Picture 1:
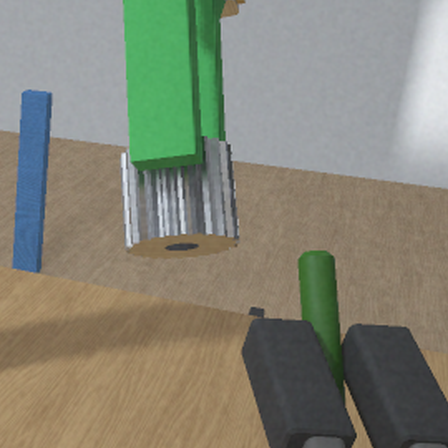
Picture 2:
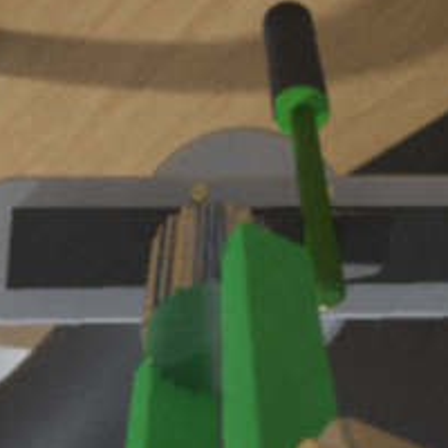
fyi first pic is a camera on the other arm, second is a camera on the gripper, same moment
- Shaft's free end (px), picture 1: [315, 252]
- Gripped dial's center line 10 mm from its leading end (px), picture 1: [177, 193]
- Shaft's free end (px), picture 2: [329, 298]
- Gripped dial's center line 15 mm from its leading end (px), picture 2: [213, 325]
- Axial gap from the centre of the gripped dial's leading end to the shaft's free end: 3 mm
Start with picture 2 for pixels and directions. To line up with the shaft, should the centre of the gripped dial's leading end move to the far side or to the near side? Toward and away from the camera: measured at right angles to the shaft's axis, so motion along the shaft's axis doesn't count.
Far side
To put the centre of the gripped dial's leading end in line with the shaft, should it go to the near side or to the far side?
Far side
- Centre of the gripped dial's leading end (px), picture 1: [181, 247]
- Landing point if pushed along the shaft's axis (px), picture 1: [182, 262]
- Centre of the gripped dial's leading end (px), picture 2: [215, 254]
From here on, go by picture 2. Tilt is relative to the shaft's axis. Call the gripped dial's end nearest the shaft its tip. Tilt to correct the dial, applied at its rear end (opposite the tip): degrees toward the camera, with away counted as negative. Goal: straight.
-2°
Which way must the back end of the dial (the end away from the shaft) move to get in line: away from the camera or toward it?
Away from the camera
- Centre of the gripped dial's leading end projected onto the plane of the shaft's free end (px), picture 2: [215, 242]
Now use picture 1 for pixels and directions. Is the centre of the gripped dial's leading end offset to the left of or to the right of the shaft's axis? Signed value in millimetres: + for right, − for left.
-22
